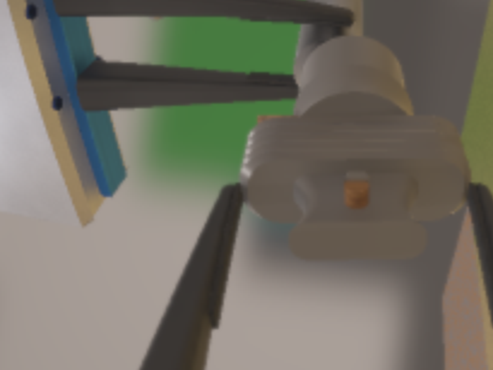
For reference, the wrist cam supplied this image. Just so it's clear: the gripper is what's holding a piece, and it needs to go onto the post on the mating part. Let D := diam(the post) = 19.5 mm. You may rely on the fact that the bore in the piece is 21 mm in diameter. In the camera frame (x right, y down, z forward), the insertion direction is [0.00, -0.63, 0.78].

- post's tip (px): [328, 71]
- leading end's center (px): [351, 82]
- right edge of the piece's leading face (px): [402, 84]
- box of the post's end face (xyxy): [293, 40, 364, 101]
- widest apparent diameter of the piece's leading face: 101 px
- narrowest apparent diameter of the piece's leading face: 90 px
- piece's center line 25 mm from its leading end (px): [353, 130]
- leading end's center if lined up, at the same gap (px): [328, 83]
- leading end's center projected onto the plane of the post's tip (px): [351, 70]
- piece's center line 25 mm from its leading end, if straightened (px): [351, 137]

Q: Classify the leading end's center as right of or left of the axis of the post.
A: right

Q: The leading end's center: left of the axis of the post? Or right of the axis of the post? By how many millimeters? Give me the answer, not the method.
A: 6.3 mm right

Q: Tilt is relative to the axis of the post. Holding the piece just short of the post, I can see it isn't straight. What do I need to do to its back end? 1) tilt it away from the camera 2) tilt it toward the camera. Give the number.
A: 1

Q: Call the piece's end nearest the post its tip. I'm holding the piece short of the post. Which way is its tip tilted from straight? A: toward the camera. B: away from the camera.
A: B
